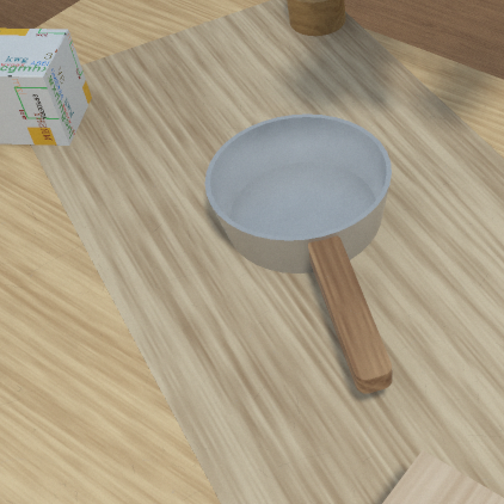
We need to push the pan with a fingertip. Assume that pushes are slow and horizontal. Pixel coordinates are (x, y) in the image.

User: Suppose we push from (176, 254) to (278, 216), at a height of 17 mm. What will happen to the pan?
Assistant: It slides along with almost no turn.
